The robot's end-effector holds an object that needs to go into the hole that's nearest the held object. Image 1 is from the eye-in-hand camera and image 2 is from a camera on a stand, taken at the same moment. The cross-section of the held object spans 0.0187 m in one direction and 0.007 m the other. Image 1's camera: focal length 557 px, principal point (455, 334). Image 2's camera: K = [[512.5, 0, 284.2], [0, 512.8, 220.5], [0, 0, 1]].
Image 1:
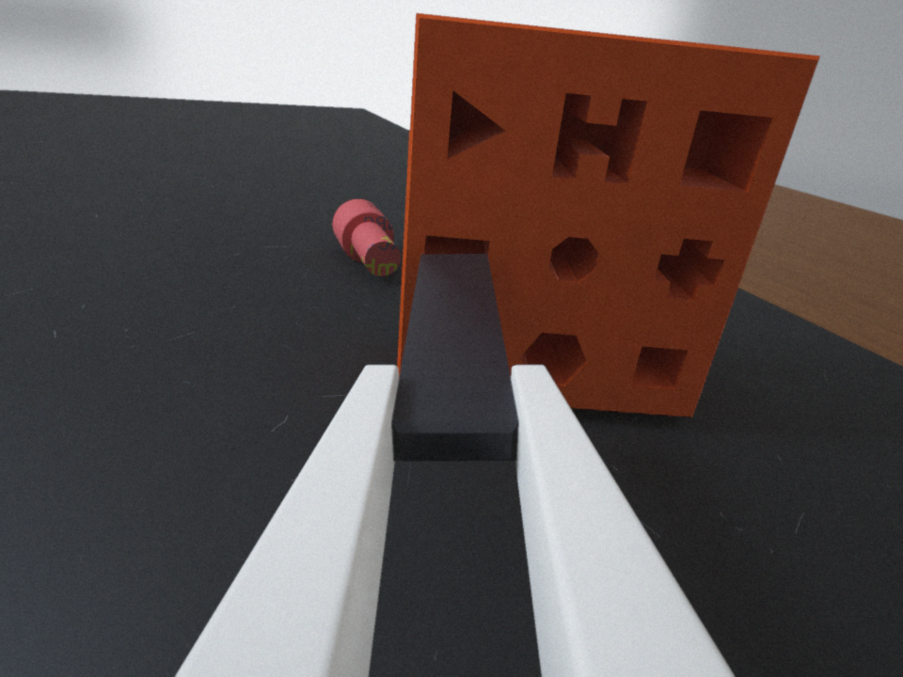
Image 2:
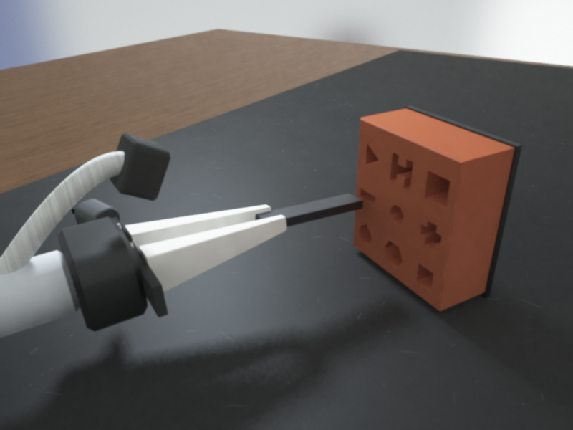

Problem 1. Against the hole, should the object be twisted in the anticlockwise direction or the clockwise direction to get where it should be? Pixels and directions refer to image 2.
clockwise
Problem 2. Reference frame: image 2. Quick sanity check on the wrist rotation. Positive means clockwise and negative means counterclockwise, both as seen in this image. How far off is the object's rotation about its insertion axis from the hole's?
-5°
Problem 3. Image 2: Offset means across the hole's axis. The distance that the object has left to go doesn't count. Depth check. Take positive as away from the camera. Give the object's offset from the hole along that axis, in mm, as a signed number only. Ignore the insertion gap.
+1.0
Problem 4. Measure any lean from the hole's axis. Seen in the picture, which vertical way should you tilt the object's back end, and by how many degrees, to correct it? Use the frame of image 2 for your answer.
Down, 2°
